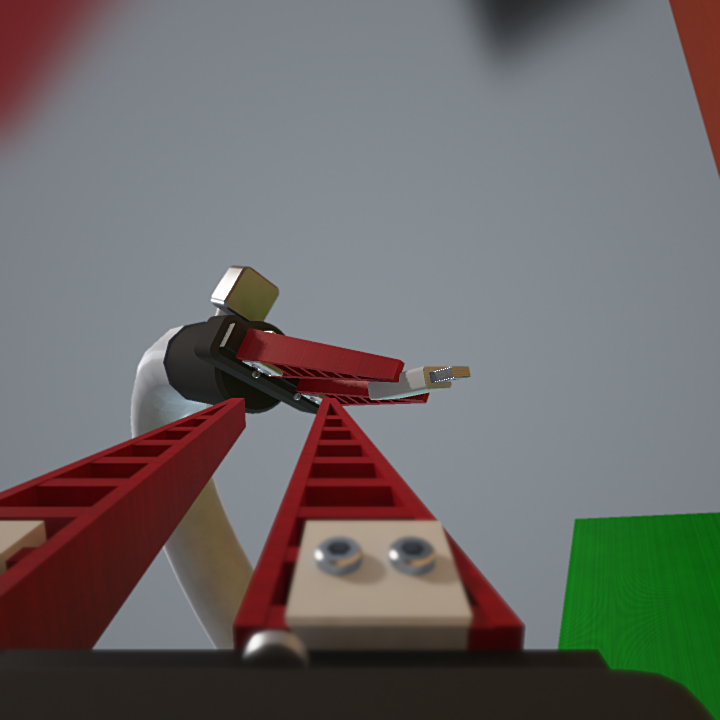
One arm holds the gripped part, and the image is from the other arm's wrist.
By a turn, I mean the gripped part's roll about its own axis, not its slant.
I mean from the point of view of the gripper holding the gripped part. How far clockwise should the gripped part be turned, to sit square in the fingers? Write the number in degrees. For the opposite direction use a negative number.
-25

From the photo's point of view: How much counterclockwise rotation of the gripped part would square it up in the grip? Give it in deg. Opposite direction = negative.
-25

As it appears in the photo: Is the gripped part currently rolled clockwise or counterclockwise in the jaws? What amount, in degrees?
25° counterclockwise
